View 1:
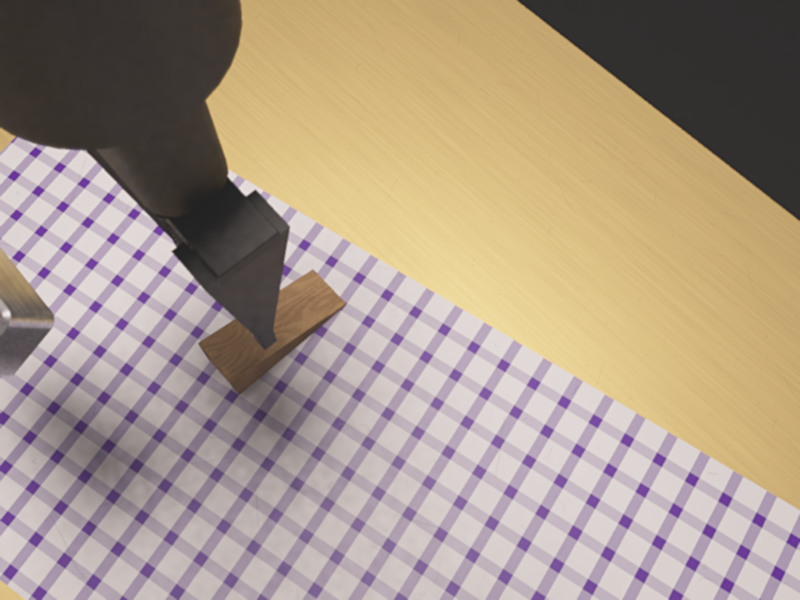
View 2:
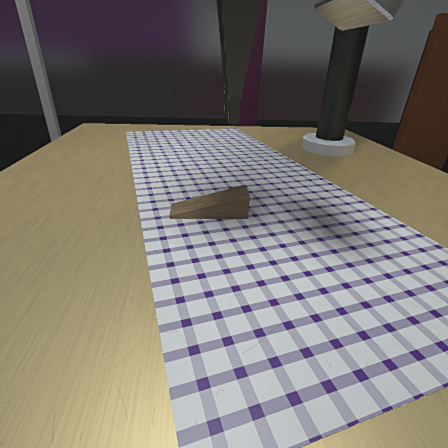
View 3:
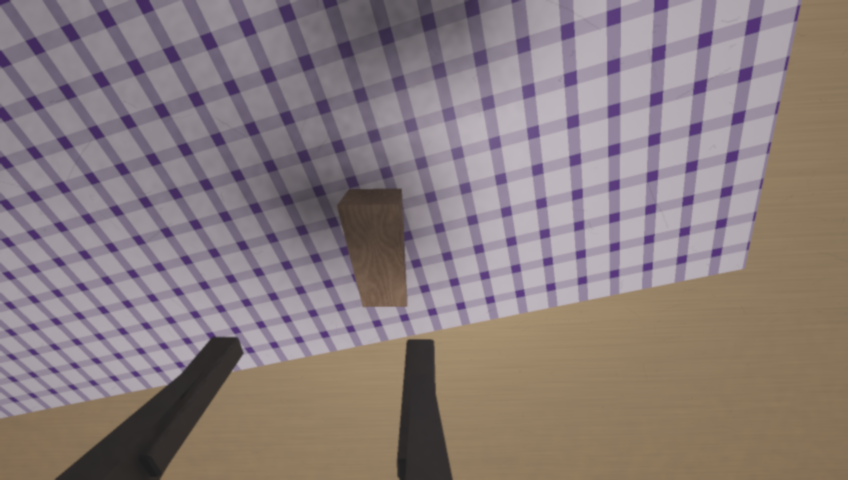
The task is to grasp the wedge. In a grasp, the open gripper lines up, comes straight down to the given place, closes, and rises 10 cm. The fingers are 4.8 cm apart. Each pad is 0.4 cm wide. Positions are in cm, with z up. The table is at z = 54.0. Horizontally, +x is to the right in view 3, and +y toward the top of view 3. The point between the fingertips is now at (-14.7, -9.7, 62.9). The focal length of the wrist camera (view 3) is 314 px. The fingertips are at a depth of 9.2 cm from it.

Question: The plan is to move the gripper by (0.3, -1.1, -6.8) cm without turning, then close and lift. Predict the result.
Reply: The fingers miss it, and close on air.

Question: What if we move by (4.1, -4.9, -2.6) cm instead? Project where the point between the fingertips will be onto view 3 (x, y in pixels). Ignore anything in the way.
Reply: (451, 384)
